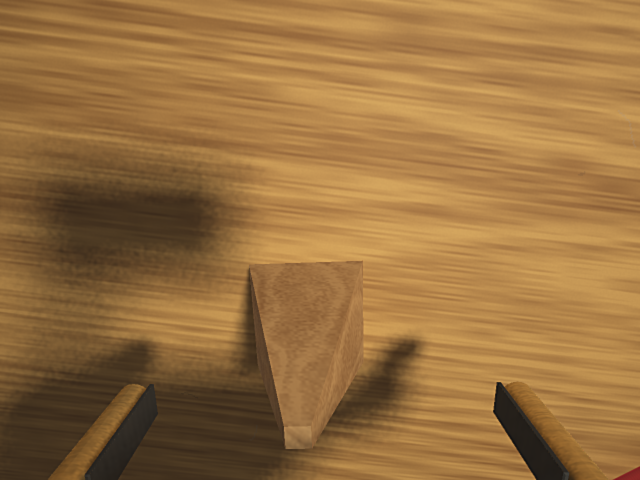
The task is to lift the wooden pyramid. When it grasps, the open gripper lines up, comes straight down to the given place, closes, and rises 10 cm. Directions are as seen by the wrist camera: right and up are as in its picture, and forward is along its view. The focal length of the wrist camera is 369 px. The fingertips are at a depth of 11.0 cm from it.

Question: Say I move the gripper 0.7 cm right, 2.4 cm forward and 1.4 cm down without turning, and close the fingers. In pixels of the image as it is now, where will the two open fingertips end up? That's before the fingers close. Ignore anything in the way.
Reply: [203, 409] and [481, 407]

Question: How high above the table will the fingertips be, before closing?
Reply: 3.8 cm

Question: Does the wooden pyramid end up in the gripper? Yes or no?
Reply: No

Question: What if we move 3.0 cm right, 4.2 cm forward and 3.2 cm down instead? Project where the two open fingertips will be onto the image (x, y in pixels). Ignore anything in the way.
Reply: [273, 431] and [518, 430]

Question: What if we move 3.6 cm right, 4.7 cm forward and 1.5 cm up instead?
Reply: [288, 315] and [525, 313]

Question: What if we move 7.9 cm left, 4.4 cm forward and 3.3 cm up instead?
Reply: [14, 275] and [255, 273]

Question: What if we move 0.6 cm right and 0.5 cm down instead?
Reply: [175, 415] and [514, 414]

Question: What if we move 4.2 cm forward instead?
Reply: [201, 355] and [446, 353]

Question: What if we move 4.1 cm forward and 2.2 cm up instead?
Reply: [200, 302] and [446, 300]

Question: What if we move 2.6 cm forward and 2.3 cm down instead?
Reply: [187, 431] and [460, 429]
